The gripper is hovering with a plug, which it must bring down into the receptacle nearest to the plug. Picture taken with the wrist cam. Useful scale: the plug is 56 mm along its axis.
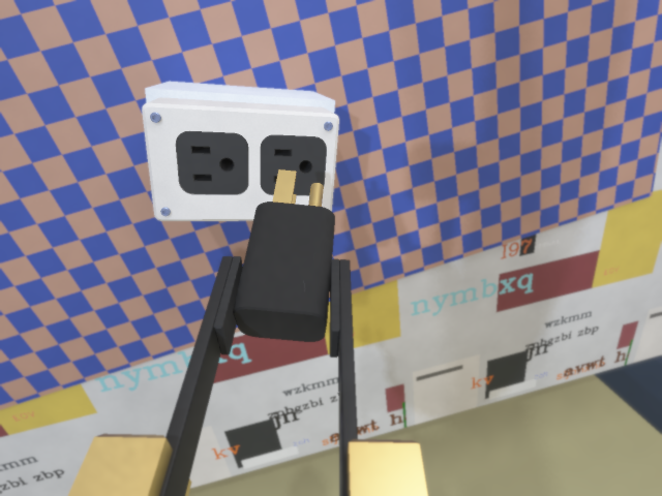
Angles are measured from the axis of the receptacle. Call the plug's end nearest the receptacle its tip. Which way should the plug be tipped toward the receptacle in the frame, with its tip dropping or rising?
dropping

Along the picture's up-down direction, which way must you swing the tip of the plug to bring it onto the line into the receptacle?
Downward

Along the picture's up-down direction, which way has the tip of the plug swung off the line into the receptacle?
Upward

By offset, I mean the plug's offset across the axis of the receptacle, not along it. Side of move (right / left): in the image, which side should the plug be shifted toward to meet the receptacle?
Right

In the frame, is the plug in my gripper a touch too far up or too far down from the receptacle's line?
up

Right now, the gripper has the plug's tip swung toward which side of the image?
Right

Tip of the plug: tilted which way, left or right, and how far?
14° to the right

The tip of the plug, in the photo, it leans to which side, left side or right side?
right

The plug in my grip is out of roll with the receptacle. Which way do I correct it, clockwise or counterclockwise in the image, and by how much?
Clockwise, by 3°.

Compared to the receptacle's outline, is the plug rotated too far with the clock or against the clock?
against

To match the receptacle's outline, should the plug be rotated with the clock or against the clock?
with
